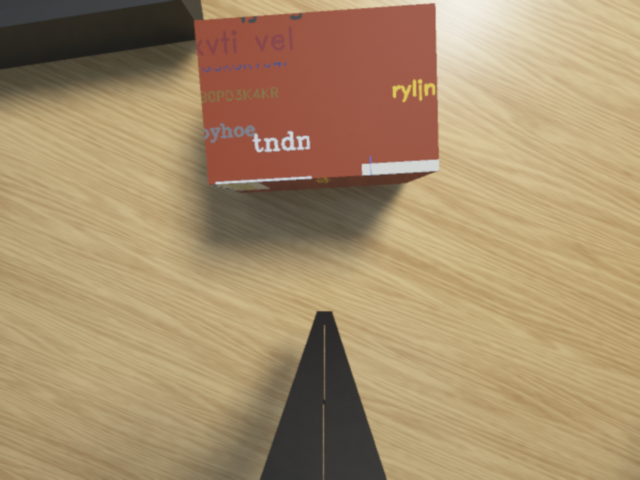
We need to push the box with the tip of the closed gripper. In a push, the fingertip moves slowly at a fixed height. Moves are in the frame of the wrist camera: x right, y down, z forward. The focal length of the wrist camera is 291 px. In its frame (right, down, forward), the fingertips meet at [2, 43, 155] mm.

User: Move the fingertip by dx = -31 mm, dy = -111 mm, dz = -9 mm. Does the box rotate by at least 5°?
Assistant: Yes.
